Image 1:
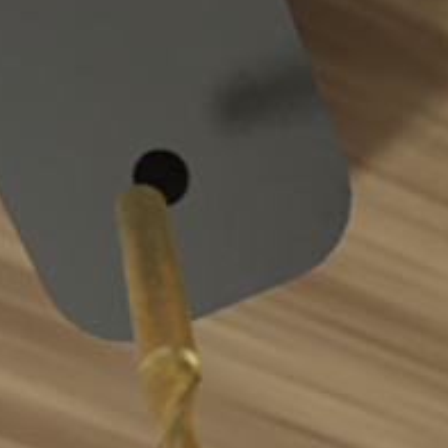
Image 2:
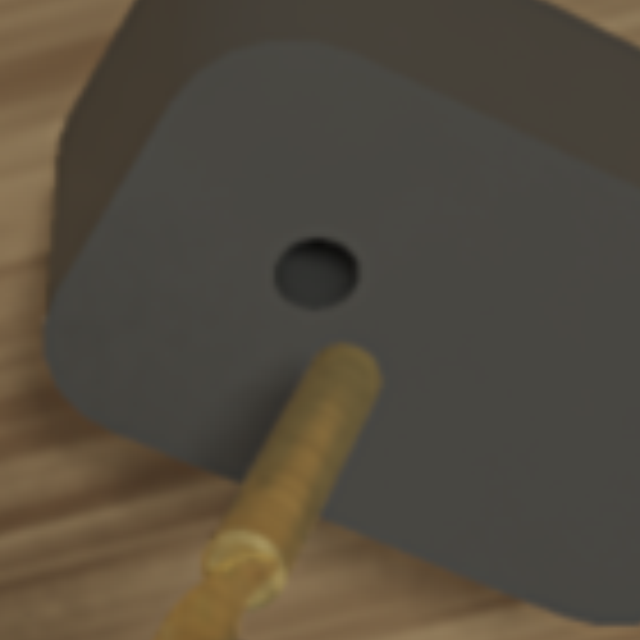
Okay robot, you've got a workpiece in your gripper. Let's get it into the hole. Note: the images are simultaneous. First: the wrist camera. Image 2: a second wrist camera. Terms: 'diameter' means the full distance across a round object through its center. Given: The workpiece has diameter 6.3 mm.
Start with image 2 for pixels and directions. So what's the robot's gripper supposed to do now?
Swing the workpiece's rear end 15 degrees right and 14 degrees away from the camera, pivoting on its leading end. Shift the workpiece 1.7 mm left and 2.3 mm away from the camera. Then slide it straight in.
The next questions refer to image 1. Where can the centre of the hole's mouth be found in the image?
(161, 178)
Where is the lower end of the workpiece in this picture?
(140, 205)
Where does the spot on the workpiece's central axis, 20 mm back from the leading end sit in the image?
(155, 289)
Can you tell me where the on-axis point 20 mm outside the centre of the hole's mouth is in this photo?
(161, 198)
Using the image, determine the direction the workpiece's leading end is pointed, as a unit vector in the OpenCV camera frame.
[-0.20, -0.66, 0.72]
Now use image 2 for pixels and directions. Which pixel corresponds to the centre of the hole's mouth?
(316, 274)
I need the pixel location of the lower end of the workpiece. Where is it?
(346, 375)
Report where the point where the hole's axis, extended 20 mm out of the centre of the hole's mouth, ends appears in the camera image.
(329, 402)
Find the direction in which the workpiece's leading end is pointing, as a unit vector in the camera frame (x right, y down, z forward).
[0.23, -0.31, 0.92]
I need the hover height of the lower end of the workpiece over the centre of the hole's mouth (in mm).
19.4
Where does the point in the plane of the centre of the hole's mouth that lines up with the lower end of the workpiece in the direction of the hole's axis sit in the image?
(332, 252)
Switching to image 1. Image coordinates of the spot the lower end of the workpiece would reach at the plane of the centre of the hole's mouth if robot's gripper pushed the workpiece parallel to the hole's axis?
(142, 185)
